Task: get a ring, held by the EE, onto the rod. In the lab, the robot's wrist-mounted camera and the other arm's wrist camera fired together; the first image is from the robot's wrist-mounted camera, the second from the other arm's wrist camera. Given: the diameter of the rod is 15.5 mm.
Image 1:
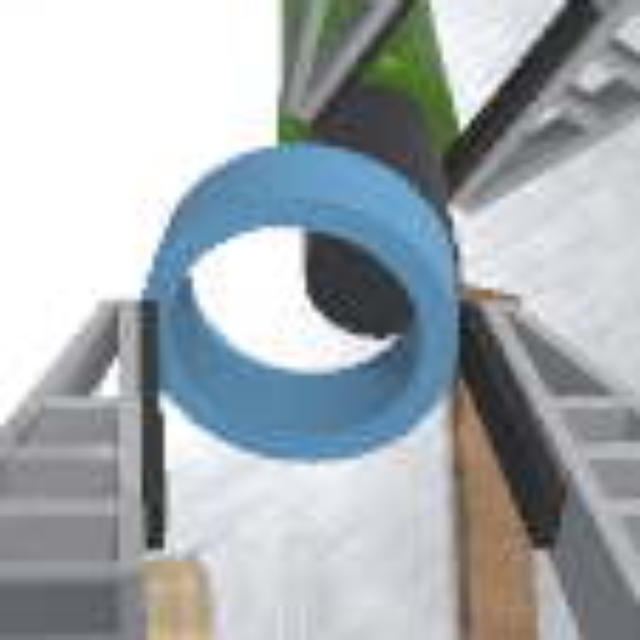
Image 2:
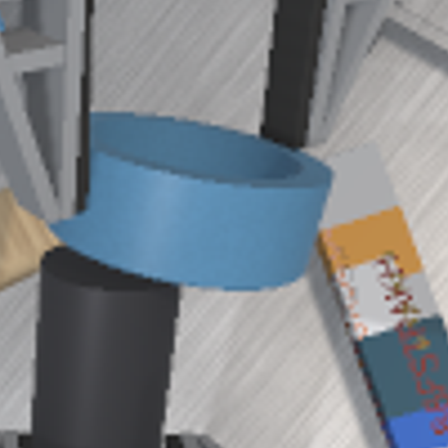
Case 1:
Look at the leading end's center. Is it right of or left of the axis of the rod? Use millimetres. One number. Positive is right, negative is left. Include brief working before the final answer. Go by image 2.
Leading end at (173, 240), rod at (111, 264)
Gap along the axis ≈ 1.8 mm
Pushed straight on, it lands at (171, 255)
Its miss has a component of 58.3 px right
Scale that way ≈ 9.2 px/mm
Offset = 58.3 / 9.2 = 6.3 mm
Answer: 6.3
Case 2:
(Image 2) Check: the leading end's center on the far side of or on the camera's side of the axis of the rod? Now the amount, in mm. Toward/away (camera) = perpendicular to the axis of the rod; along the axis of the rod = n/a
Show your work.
Image 2: leading end at (173, 240), rod at (111, 264)
Image 1: leading end at (304, 275), rod at (382, 276)
Let g be the gap along the axis, d the offset away from image 2's camera, and s the offset to the right in image 2
s ≈ 6.3 mm
In image 2 it looks 3.2 mm out along the axis: 0.94 g + 0.35 d - 0.01 s = 3.2
In image 1 it looks -7.5 mm across the axis (right is positive): -0.78 d - 0.62 s = -7.5
Solving: g = 1.8 mm, d = 4.6 mm
Answer: far side, 4.6 mm
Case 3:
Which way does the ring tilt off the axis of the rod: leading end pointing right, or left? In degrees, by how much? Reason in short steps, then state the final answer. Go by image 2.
Leading end at (173, 240)
10 mm back along its center line: (194, 151)
If it were straight, that would be at (183, 151)
The difference has a component of 10.4 px right
At about 9.56 px/mm, that's 10.4 / 9.56 = 1.1 mm
Its rear end leans asin(1.1 / 10) = 6° that way, so its leading end points left
Answer: left, 6°
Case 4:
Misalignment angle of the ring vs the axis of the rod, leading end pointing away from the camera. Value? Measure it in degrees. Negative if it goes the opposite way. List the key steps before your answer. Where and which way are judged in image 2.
Leading end at (173, 240)
10 mm back along its center line: (194, 151)
If it were straight, that would be at (183, 151)
The difference has a component of 0.7 px away from the camera
At about 2.32 px/mm, that's 0.7 / 2.32 = 0.3 mm
Its rear end leans asin(0.3 / 10) = 2° that way, so its leading end points towards the camera
Answer: -2
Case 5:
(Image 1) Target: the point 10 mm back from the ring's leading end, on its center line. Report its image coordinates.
(294, 333)
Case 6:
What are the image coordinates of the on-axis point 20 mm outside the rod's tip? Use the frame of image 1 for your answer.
(397, 410)
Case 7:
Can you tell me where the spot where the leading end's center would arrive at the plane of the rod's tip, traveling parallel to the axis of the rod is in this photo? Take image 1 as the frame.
(304, 265)
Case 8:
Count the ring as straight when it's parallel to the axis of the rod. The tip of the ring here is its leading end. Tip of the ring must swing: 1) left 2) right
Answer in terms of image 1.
1
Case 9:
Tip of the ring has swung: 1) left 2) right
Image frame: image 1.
2
